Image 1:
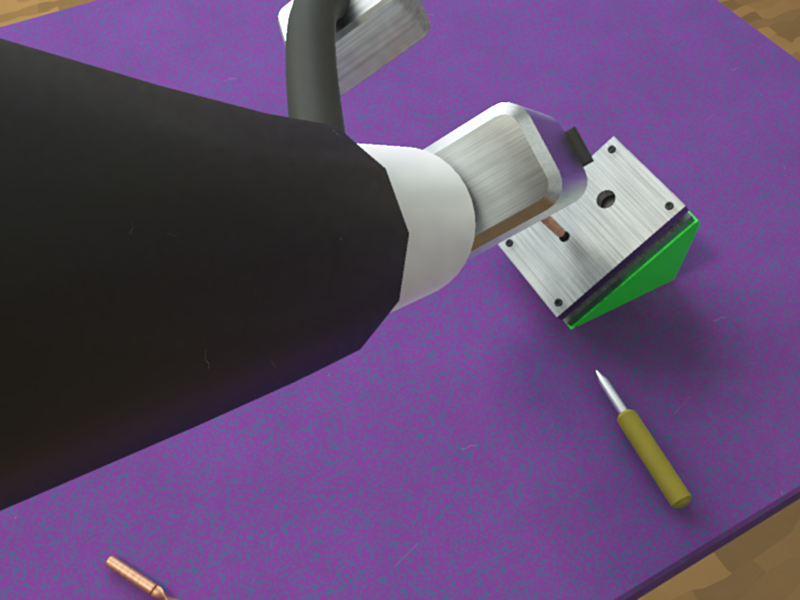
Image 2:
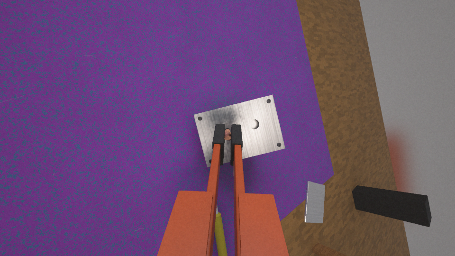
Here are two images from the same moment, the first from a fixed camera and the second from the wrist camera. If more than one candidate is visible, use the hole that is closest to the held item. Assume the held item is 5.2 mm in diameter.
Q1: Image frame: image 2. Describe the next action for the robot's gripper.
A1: It's lined up and straight, so slide it straight in.
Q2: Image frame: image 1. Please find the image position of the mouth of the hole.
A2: [564, 236]
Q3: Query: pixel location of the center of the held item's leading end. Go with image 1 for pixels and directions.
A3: [560, 232]
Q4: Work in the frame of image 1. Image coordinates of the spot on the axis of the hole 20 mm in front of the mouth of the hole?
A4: [550, 224]
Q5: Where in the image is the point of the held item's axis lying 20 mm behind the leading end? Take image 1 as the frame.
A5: [546, 220]
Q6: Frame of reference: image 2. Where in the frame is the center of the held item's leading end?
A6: [227, 131]
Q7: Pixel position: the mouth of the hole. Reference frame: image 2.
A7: [227, 131]
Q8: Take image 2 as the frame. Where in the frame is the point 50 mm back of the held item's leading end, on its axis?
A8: [227, 136]
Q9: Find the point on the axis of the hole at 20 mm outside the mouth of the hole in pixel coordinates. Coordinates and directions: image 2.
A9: [227, 132]
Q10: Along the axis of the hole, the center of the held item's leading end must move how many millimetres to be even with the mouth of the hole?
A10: 6.3 mm
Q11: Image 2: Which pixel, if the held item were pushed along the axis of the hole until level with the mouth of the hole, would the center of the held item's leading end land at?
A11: [227, 131]
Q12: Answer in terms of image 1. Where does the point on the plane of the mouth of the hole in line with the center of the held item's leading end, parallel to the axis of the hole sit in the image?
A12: [564, 236]
